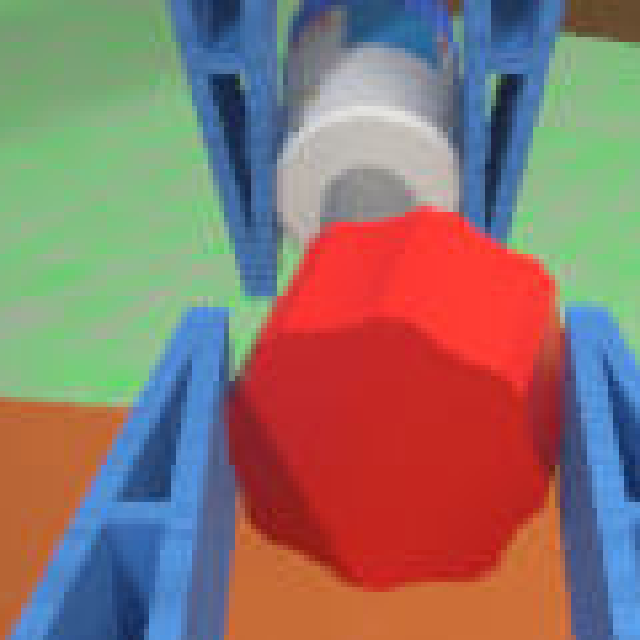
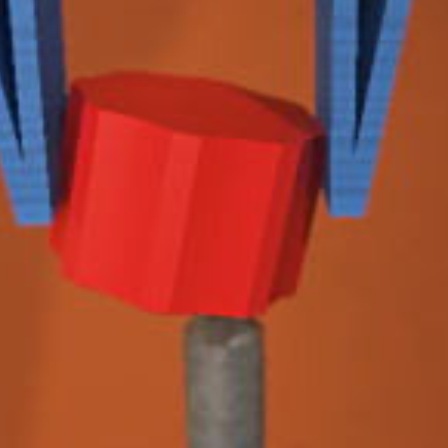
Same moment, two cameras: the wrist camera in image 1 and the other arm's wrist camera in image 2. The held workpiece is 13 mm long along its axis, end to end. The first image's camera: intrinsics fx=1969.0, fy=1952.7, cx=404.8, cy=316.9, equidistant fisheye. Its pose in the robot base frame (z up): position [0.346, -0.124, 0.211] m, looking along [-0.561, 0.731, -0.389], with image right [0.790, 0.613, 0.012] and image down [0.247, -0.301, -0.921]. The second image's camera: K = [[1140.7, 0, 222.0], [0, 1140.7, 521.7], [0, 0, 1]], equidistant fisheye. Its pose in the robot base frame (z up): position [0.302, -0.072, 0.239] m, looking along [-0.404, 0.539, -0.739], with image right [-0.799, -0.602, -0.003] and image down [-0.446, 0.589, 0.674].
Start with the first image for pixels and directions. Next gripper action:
Swing the held workpiece's rear end 12° to the right, pivoting on its leading end. Move the held workpiece 4 mm to the left and 5 mm away from the viewer. Then push it straight on.
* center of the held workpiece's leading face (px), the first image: [424, 341]
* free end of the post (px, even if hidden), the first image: [364, 358]
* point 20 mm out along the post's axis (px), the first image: [361, 544]
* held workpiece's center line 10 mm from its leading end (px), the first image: [391, 429]
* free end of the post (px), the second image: [222, 311]
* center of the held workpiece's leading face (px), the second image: [172, 267]
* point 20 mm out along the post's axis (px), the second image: [217, 76]
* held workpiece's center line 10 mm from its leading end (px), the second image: [194, 145]
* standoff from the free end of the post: 6 mm
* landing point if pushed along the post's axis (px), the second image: [175, 337]
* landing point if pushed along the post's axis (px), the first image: [423, 292]
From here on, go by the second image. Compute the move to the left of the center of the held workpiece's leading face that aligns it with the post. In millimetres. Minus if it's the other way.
-4
